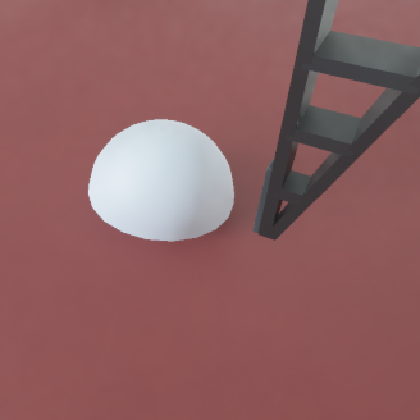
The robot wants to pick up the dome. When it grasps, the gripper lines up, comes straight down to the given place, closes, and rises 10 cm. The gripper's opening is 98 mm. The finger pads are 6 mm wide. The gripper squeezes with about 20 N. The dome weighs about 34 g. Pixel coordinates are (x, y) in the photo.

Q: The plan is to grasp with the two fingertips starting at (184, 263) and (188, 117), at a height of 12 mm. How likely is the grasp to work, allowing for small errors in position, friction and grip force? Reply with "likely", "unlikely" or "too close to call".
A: too close to call
